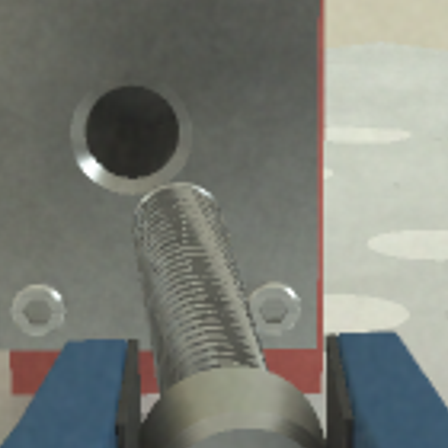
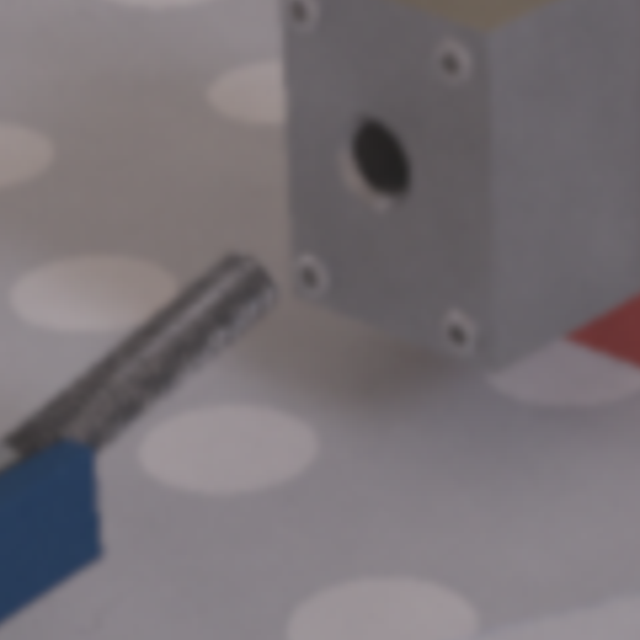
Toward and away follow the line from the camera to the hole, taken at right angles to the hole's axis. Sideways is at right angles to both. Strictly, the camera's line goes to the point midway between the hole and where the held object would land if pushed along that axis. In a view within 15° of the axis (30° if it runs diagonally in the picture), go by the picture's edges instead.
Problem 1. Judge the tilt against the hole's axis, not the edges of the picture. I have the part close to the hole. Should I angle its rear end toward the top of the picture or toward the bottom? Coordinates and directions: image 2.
Top
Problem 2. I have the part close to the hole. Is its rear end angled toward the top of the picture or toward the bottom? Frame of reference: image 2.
Bottom
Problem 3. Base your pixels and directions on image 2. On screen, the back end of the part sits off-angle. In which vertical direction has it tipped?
Down
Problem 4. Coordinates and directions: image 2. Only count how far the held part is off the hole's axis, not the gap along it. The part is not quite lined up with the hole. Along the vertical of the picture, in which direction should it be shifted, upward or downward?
Upward
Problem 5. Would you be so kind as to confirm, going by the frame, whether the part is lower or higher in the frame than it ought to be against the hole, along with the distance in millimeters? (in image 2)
Lower, 7 mm
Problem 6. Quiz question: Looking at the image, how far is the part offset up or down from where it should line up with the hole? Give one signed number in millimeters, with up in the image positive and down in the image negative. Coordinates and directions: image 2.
-7 mm
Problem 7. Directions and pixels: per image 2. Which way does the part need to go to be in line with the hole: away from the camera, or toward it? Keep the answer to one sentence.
It needs to go away from the camera.
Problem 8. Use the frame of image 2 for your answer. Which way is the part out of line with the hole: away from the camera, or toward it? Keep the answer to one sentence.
It is out of line toward the camera.
